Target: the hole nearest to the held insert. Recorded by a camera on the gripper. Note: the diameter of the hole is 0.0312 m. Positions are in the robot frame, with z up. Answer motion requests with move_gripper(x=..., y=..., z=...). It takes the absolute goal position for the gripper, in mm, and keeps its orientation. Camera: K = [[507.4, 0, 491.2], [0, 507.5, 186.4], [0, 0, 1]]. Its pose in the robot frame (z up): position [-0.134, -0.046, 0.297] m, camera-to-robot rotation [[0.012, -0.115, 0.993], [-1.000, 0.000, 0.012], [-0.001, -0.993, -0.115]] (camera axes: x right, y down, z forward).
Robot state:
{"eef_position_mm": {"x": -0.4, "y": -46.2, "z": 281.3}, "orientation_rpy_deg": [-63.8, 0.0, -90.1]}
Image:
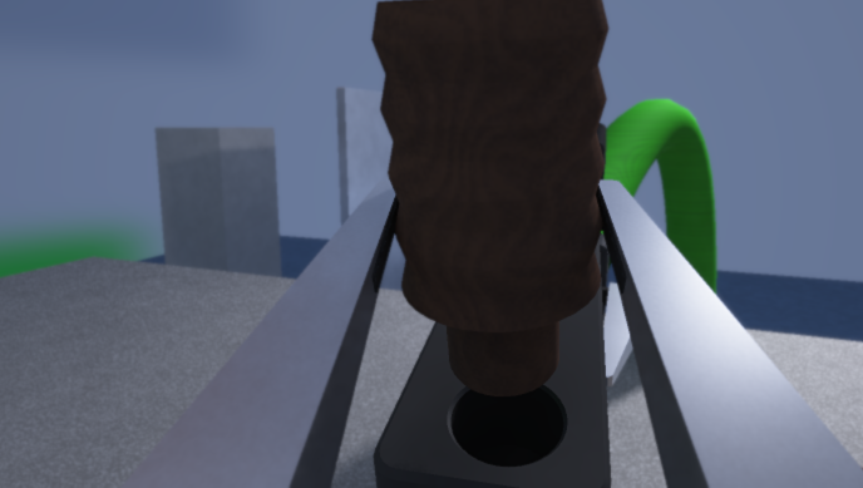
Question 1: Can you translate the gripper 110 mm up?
move_gripper(x=-0.4, y=-46.2, z=391.3)
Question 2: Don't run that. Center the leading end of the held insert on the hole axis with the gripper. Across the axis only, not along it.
move_gripper(x=-6.5, y=-47.0, z=279.8)
